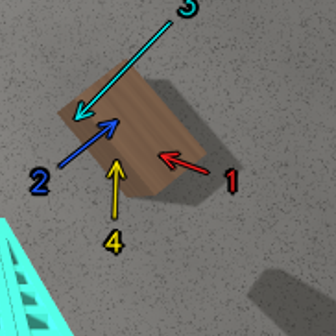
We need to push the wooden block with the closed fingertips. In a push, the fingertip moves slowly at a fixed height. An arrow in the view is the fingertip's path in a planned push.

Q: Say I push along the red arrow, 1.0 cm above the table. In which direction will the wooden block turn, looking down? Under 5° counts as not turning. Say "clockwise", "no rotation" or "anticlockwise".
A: no rotation
